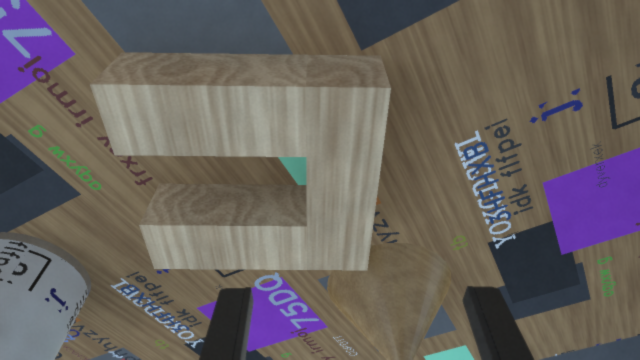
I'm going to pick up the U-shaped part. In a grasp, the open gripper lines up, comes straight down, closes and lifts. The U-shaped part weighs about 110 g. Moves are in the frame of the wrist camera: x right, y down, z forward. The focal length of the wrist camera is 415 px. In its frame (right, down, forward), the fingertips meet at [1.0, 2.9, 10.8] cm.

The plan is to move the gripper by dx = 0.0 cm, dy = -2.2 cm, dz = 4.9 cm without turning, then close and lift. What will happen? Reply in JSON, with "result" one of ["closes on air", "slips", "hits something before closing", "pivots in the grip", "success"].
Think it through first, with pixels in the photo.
Open fingertips: [273, 200] and [418, 199]
Their height above the table: 3.5 cm
Way in: clear.
Between the pads: nothing. They close 0.7 cm short of it.
Answer: {"result": "closes on air"}

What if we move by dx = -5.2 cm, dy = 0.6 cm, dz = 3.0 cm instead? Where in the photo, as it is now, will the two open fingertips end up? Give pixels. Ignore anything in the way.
[112, 288] and [278, 287]

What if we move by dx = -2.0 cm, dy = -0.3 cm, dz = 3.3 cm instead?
[208, 257] and [370, 256]

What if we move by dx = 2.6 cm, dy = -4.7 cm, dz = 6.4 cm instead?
[339, 137] and [471, 137]
